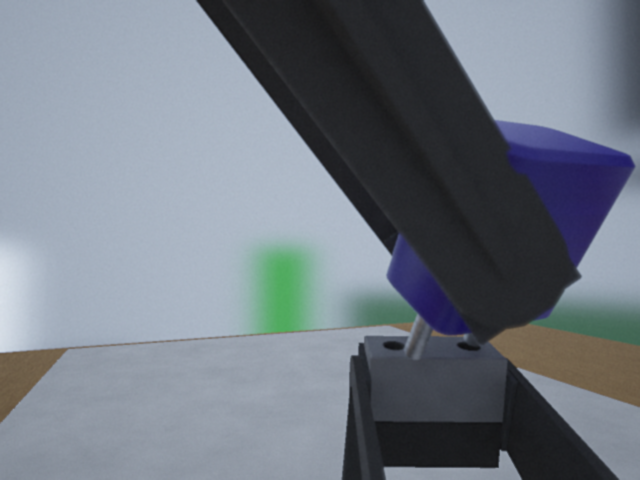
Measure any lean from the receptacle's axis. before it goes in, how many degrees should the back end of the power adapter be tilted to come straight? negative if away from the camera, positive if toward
-15°

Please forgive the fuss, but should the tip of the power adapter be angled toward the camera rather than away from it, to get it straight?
Yes

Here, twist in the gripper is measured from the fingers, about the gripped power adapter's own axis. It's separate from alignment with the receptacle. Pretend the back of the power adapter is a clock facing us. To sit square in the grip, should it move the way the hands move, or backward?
It should move the way the hands move, 29°.

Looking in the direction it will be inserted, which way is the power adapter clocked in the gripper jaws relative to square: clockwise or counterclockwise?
Counterclockwise

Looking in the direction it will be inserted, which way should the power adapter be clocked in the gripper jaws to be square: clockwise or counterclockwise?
Clockwise

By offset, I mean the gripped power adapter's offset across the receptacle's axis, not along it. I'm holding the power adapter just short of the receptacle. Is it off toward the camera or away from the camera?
It's off toward the camera.

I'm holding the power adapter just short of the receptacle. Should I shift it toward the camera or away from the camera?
I should shift it away from the camera.

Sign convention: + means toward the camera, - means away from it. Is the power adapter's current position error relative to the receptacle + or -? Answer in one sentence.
The error is +.

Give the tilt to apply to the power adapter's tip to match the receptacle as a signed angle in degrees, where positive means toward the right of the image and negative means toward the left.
+16°

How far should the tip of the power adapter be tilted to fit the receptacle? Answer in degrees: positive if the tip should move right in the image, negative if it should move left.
+16°

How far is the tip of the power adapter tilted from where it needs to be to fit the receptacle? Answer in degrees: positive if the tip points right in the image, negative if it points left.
-16°

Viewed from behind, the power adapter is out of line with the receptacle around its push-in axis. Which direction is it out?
Counterclockwise

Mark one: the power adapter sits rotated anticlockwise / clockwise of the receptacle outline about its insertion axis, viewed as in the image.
anticlockwise

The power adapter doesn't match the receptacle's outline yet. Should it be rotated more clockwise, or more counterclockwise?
It should be rotated more clockwise.

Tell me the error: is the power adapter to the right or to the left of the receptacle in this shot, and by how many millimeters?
To the right, 2.8 millimeters

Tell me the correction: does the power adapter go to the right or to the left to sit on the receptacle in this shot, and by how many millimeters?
To the left, 2.8 millimeters

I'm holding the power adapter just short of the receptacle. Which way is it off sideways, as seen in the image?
Right.
